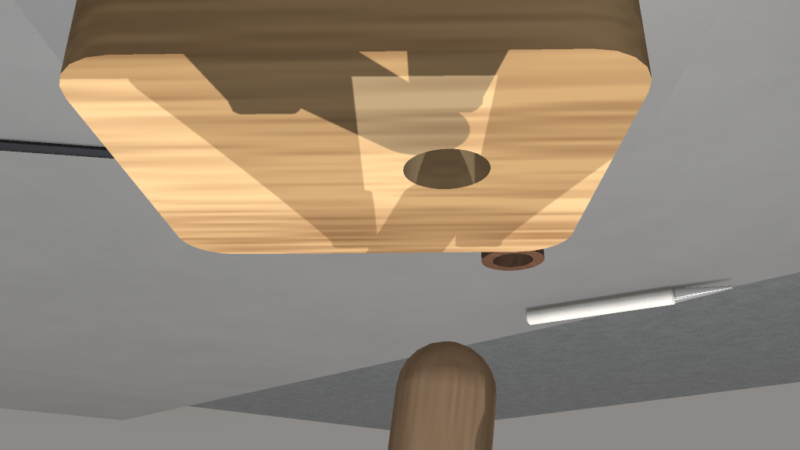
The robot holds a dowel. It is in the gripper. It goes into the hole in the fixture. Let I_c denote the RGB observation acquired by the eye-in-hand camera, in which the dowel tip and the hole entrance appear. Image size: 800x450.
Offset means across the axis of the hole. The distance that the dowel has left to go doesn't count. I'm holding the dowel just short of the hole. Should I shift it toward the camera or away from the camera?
I should shift it away from the camera.
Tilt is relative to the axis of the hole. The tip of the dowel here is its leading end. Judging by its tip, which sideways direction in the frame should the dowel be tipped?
Left
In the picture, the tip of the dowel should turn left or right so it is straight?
left
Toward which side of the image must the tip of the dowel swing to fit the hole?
Left
